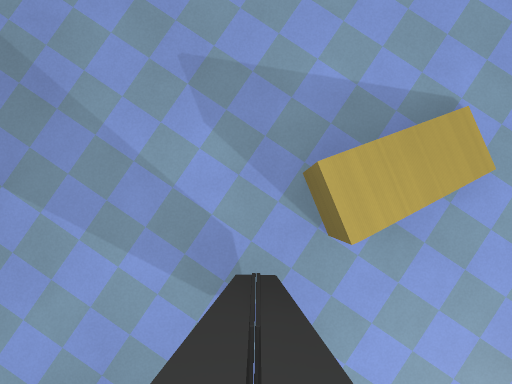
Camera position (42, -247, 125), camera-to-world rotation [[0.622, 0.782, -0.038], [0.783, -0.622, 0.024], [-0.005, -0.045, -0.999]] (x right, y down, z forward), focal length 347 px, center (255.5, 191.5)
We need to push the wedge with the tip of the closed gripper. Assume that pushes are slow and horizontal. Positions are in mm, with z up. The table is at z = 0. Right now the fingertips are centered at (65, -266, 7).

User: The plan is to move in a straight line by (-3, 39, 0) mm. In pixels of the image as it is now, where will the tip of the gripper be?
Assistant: (339, 217)

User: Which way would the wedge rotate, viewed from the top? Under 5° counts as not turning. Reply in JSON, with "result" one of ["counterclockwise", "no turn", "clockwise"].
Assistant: {"result": "no turn"}
